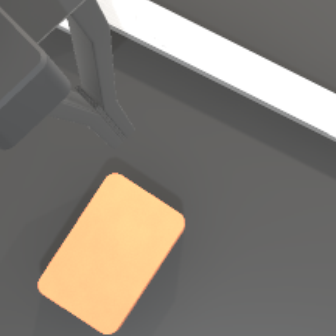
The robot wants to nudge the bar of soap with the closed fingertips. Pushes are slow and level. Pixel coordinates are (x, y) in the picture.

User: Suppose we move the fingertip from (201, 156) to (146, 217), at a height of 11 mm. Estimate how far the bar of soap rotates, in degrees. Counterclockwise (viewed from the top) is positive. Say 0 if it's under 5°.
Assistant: 0
